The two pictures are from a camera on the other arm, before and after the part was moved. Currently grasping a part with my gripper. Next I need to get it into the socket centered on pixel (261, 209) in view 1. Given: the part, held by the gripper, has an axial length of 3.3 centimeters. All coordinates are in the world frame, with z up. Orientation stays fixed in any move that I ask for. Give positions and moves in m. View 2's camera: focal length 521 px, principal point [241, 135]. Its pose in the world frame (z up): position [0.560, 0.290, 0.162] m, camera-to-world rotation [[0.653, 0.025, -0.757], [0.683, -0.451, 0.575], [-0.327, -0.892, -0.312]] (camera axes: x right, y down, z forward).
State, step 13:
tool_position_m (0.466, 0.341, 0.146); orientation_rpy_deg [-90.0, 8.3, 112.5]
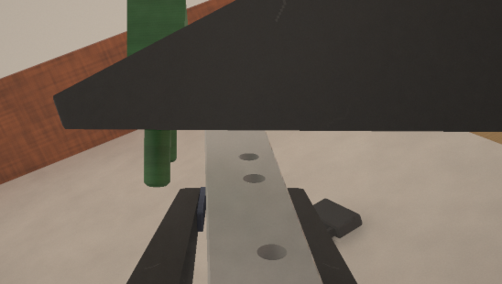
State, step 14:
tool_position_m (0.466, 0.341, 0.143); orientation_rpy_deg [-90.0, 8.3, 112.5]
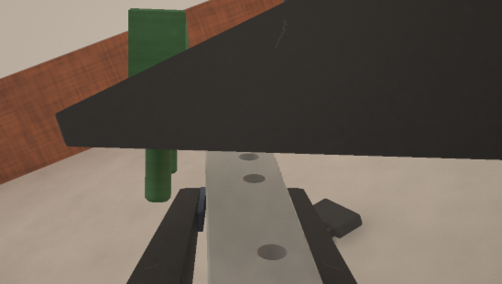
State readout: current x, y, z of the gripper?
(0.466, 0.341, 0.143)
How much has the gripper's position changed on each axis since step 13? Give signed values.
(0.000, 0.000, -0.003)
